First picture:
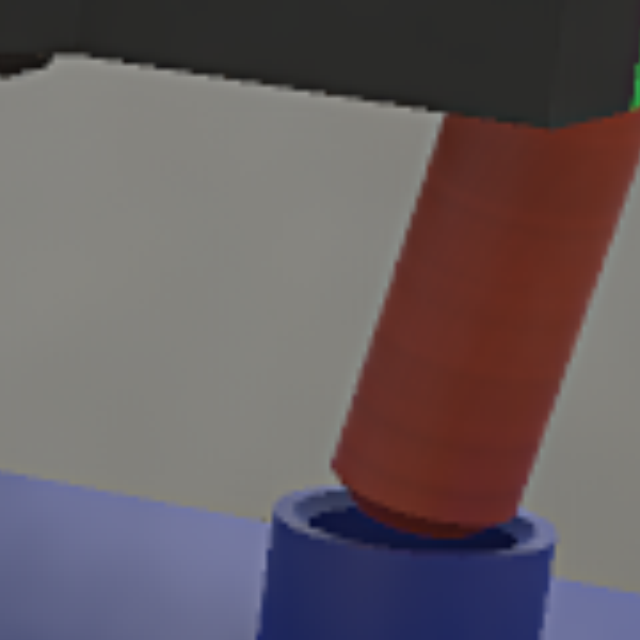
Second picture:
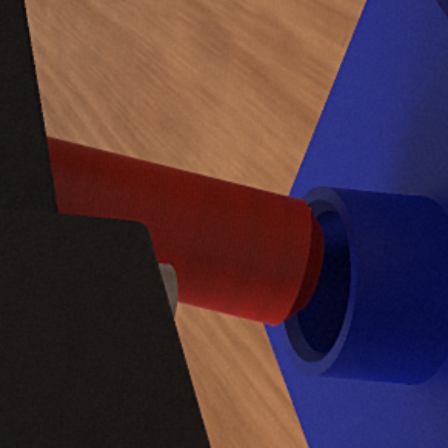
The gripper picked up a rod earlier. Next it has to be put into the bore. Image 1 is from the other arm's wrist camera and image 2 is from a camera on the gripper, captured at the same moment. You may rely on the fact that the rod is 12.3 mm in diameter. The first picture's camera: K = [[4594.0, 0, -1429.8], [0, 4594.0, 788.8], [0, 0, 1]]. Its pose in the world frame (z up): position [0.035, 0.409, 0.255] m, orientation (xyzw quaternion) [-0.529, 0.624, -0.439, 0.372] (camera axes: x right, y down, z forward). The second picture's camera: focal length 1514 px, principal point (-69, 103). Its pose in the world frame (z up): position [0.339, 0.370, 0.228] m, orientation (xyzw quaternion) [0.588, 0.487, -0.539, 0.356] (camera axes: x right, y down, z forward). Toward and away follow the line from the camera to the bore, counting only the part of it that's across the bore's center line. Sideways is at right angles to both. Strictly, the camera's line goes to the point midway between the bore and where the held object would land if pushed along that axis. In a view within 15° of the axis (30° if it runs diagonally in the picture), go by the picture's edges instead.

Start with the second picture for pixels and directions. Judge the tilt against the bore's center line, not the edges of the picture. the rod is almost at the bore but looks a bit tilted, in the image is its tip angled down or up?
its tip is angled down.
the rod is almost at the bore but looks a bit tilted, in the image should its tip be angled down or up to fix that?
its tip should be angled up.
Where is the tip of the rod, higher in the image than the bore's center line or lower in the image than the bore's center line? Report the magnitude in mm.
higher, 1 mm
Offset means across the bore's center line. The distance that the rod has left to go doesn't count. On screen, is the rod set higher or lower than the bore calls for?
higher
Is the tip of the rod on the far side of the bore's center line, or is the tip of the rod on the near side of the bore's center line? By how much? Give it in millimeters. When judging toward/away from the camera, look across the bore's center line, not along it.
0 mm
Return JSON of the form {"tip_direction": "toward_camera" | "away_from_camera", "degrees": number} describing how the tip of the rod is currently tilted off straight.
{"tip_direction": "toward_camera", "degrees": 7}
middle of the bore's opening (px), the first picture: (413, 520)
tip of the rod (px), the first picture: (415, 511)
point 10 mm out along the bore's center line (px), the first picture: (434, 377)
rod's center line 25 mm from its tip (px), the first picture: (531, 167)
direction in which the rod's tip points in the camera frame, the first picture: [-0.11, 0.87, 0.48]
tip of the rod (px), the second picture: (307, 267)
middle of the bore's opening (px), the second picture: (314, 280)
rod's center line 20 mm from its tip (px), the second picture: (104, 217)
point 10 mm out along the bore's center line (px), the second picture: (214, 271)
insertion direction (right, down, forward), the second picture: [0.98, 0.11, 0.16]
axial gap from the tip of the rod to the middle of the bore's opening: 1 mm
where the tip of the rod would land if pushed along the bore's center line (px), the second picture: (316, 268)
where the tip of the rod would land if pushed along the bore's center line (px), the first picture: (413, 524)
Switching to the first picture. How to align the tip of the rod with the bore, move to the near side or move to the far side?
far side
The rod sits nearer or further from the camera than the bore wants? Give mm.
Nearer, 1 mm.
